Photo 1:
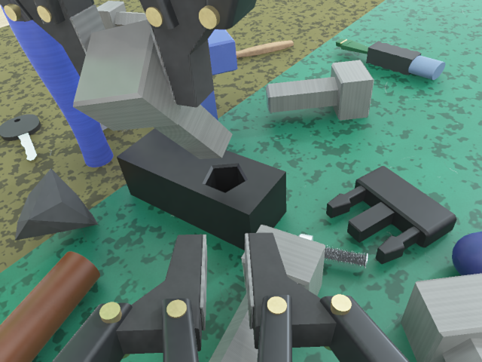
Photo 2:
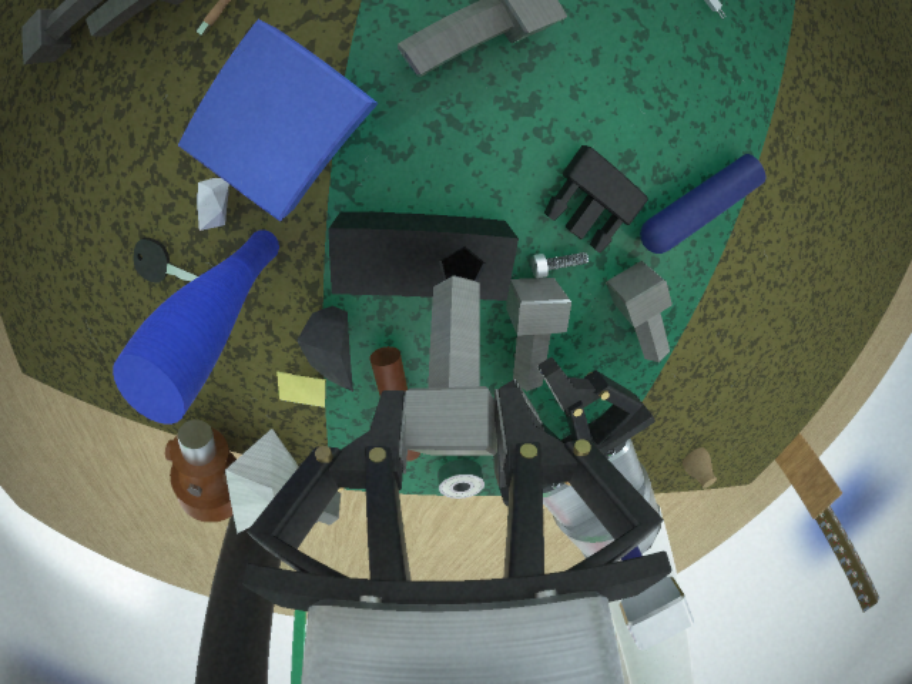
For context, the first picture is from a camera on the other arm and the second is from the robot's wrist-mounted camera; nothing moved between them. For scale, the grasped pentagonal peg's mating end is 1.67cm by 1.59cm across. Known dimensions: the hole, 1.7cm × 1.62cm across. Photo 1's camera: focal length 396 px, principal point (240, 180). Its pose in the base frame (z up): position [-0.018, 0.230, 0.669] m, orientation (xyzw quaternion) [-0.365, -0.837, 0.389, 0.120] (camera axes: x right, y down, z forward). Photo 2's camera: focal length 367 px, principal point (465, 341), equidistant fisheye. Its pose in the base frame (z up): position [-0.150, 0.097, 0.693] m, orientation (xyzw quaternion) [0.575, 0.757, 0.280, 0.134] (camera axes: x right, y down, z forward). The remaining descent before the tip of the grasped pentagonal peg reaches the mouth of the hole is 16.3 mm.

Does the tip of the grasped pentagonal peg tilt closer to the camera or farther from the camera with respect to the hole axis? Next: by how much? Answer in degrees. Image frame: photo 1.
Farther, 25 degrees
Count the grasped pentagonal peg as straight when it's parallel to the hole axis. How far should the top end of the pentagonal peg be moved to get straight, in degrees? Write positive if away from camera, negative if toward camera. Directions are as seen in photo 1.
+25°
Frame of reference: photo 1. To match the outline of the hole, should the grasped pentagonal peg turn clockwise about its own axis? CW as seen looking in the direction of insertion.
Yes
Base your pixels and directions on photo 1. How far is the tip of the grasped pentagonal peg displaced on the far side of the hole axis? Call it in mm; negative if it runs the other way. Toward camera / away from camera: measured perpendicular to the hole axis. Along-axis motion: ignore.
2.7
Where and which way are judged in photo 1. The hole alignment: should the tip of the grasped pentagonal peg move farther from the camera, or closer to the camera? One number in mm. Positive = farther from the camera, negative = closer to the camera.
-2.7
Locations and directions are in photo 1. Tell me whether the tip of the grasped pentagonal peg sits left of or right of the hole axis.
Left
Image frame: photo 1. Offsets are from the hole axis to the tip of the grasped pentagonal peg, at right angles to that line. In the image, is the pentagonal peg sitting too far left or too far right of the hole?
Left
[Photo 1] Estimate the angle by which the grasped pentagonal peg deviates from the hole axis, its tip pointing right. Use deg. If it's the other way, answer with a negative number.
24
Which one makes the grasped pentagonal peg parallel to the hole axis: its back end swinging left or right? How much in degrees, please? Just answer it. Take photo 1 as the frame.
Right, 24 degrees
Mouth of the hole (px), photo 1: (225, 176)
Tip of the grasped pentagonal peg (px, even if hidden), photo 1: (214, 143)
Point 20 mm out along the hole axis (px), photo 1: (219, 138)
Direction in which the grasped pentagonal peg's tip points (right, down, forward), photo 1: [0.42, 0.30, 0.86]
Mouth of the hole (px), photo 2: (461, 269)
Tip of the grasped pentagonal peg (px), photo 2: (457, 285)
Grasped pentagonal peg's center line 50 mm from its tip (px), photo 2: (454, 424)
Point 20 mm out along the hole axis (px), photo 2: (468, 292)
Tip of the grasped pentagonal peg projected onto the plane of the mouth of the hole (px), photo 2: (453, 267)
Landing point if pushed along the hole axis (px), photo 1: (219, 173)
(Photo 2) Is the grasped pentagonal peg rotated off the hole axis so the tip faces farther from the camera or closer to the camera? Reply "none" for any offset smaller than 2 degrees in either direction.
Closer
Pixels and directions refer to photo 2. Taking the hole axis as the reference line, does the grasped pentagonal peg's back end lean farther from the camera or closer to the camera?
Farther
